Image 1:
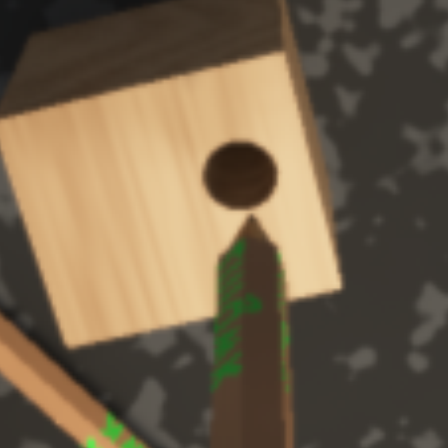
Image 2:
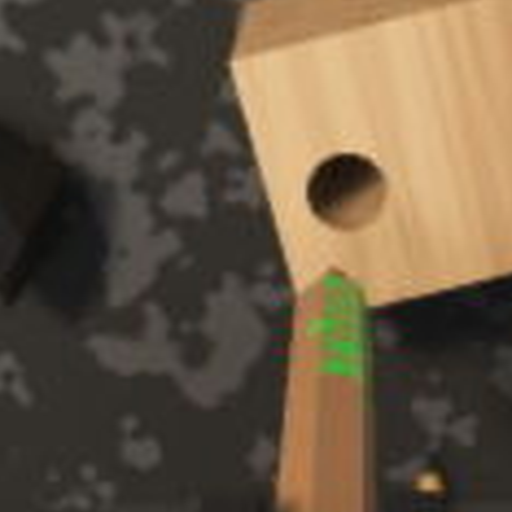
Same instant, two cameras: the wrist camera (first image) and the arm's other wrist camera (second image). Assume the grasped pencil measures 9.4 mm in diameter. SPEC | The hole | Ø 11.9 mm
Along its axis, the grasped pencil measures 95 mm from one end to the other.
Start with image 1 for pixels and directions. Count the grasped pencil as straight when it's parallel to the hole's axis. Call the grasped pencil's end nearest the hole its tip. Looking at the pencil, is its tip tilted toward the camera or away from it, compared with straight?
toward
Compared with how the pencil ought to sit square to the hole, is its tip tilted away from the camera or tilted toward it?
Toward it
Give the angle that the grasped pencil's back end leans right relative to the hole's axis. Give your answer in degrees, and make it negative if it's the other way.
0
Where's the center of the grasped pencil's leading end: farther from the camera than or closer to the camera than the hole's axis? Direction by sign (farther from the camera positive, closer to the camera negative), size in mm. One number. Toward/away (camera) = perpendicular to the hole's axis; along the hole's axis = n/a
-3.4
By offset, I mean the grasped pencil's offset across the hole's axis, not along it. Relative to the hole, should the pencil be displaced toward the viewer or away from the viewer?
Away from the viewer
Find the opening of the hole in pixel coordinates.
(240, 175)
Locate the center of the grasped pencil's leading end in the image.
(251, 216)
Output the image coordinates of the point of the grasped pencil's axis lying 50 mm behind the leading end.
(252, 413)
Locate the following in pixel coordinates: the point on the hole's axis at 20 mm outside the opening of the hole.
(239, 229)
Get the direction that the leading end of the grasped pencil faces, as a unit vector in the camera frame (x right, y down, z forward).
[0.00, -0.47, 0.88]
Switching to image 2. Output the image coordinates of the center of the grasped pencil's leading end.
(334, 270)
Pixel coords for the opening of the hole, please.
(347, 192)
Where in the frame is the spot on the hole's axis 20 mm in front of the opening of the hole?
(347, 237)
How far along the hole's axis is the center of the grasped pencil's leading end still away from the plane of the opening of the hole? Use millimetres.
23.2 mm
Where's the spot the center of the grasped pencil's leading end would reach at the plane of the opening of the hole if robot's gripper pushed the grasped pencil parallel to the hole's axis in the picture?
(335, 215)
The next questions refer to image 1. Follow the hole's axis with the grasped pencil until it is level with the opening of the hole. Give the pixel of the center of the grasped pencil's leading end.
(251, 155)
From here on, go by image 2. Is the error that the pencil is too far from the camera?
Yes
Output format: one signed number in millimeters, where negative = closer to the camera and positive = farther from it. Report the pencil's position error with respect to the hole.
3.5
